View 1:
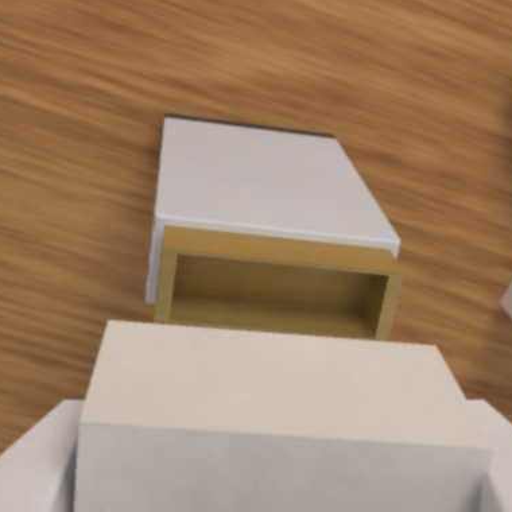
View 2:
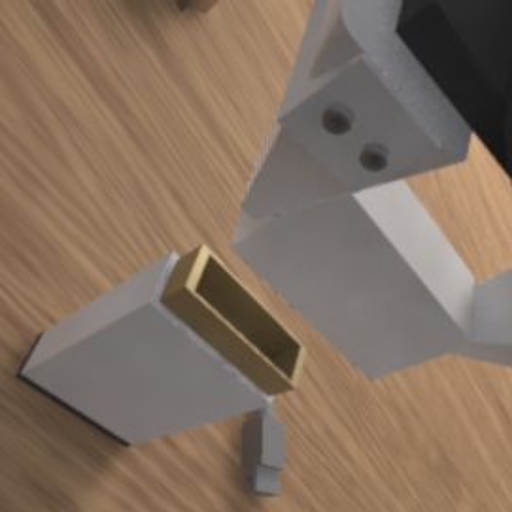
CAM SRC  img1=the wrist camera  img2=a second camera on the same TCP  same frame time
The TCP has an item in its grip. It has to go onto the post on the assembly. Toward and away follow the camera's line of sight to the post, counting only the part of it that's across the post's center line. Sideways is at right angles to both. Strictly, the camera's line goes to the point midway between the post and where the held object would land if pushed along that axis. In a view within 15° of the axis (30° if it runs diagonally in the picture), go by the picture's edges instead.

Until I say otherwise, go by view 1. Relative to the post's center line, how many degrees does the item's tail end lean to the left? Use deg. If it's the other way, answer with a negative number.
1.2

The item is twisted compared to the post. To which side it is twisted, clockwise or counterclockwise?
Counterclockwise

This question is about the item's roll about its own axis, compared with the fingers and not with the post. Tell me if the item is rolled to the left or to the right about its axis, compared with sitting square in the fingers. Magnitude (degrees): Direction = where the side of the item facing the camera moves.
right, 6.8°

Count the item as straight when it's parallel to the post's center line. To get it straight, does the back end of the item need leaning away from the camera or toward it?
Away from the camera

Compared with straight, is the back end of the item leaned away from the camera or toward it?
Toward the camera

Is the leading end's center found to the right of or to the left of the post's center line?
left

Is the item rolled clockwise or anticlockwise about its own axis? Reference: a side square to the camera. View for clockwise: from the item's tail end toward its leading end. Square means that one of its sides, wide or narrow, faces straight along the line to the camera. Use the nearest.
clockwise

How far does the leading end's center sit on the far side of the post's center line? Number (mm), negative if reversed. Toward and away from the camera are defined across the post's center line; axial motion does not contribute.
2.8

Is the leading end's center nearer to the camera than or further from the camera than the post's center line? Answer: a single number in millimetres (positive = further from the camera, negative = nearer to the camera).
2.8
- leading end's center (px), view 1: (267, 393)
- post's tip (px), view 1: (279, 297)
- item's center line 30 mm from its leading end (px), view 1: (280, 505)
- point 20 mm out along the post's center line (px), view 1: (291, 347)
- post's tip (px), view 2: (252, 320)
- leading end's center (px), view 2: (313, 289)
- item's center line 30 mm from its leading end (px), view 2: (414, 236)
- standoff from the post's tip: 28.5 mm
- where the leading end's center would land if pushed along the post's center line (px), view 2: (238, 322)
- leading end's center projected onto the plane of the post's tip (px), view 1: (254, 315)

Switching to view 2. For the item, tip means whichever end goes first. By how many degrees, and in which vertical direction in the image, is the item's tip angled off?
3.5° down

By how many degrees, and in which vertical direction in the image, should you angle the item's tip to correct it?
3.5° up
